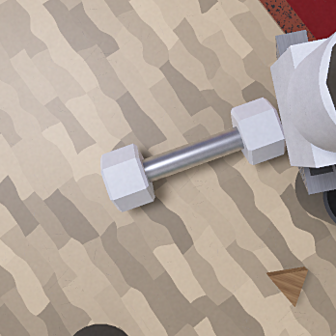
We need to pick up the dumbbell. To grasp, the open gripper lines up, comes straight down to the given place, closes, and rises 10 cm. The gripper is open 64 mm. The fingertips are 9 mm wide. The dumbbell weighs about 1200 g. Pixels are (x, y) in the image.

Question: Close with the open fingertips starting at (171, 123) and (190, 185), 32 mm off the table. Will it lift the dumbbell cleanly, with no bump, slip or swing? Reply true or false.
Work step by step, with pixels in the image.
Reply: Way in: clear.
The fingers overlap it by 6 mm from their tips.
They meet a corner or a slope.
That's too steep for friction to hold.
Answer: false
